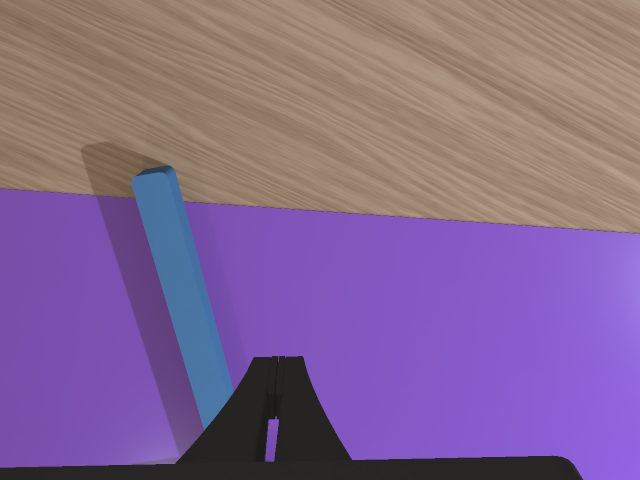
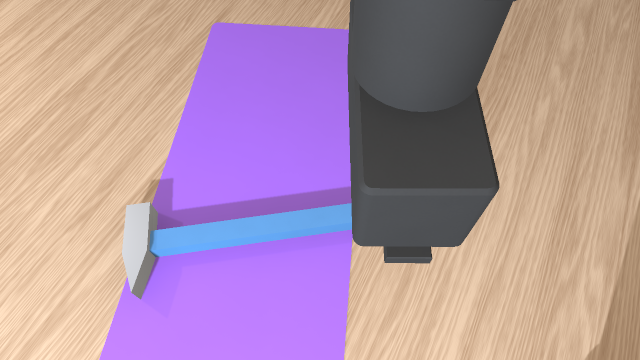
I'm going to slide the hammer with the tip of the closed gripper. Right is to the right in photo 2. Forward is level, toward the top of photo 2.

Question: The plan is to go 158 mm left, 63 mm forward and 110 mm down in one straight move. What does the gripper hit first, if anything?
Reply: Nothing
